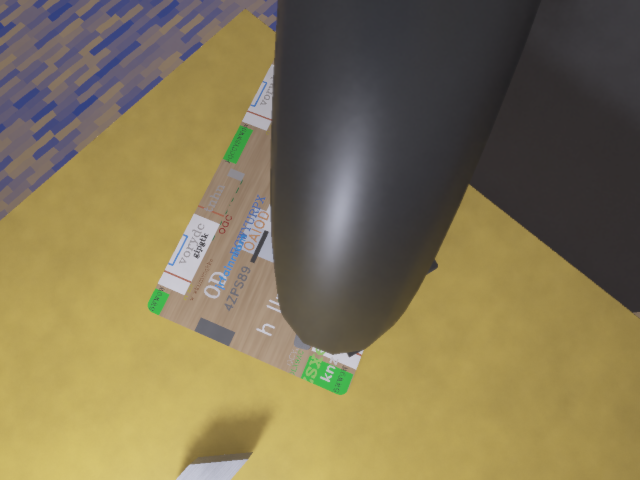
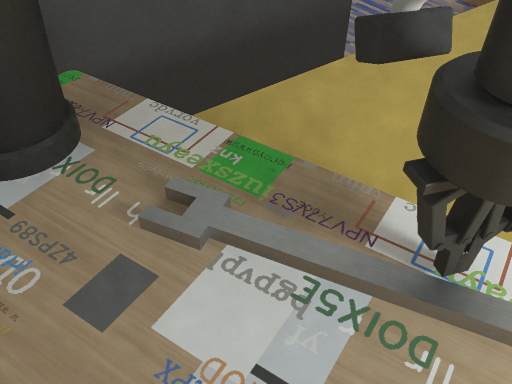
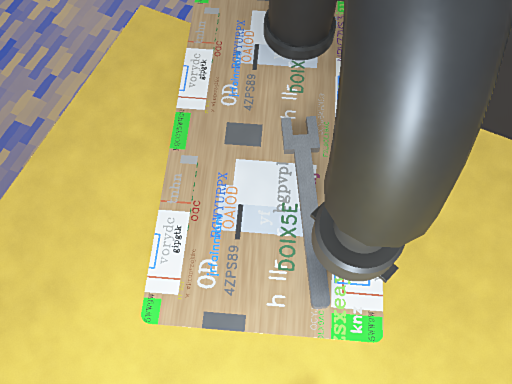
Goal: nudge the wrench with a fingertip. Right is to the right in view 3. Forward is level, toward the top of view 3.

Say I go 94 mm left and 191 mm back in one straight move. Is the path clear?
No
